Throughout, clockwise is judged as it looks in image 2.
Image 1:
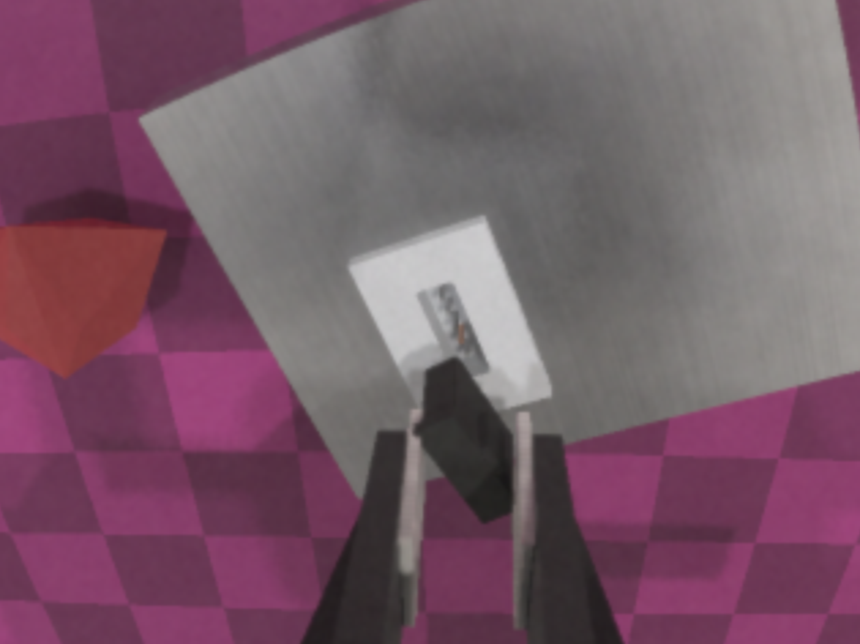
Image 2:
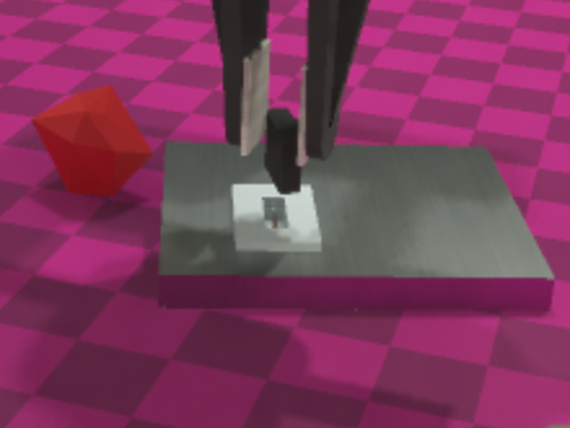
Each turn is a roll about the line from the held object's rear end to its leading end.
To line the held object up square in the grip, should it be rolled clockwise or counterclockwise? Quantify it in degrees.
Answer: 30.9° clockwise
